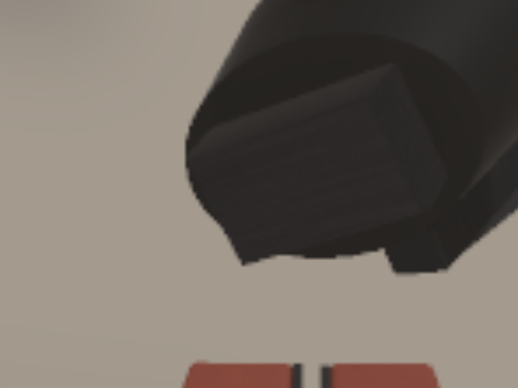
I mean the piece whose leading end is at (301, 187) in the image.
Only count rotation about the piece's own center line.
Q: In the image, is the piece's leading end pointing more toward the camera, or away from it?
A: toward
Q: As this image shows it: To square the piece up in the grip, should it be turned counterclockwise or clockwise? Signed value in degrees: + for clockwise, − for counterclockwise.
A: +3
